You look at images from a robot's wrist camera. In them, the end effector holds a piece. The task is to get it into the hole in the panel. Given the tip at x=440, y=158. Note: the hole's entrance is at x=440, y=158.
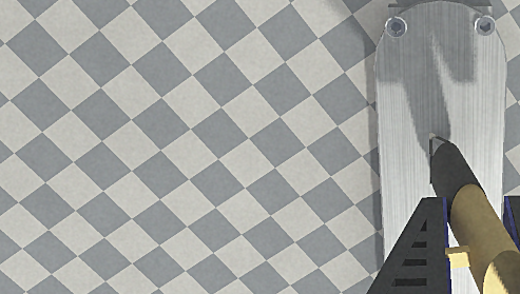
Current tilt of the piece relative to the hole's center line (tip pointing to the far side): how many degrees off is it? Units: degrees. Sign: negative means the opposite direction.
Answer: 1

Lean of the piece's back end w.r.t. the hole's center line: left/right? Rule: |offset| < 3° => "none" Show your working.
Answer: Tip at x=440, y=158
50 mm back along its center line: x=500, y=275
If it were straight, that would be at x=447, y=286
The difference has a component of 54.1 px right
At about 6.01 px/mm, that's 54.1 / 6.01 = 9.0 mm
Its back end leans asin(9.0 / 50) = 10° that way, so its tip points left
=> right
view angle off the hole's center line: 25°
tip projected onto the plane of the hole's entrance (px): x=440, y=157
